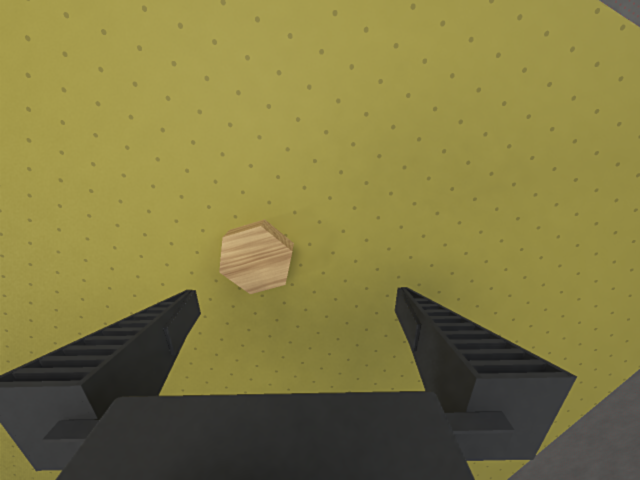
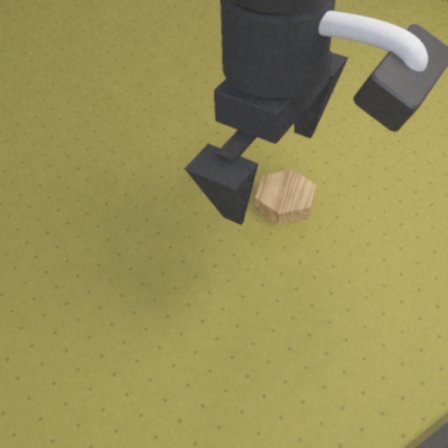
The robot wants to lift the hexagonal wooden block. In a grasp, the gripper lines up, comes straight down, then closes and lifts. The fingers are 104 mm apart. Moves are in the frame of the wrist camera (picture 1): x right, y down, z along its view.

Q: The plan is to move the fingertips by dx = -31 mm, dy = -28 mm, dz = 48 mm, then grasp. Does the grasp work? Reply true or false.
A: true

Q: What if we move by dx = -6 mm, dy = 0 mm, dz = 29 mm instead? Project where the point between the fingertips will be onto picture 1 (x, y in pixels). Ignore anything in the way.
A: (292, 289)

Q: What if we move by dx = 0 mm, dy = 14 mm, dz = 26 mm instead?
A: (301, 312)

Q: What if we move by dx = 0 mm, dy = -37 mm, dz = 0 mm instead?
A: (297, 230)

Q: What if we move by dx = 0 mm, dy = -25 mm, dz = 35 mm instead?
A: (302, 251)

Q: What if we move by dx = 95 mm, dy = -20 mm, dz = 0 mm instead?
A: (477, 261)

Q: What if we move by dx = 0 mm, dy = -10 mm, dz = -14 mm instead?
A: (295, 287)

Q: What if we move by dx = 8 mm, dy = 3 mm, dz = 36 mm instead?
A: (313, 291)
